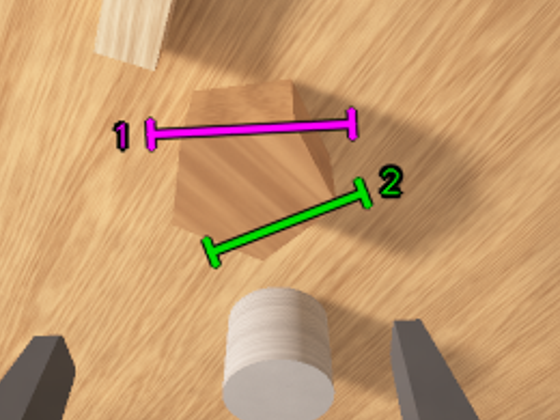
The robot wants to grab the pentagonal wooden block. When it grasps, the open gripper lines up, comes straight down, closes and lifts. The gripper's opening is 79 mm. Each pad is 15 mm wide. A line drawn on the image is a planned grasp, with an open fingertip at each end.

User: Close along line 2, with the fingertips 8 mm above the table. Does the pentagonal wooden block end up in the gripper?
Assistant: No.
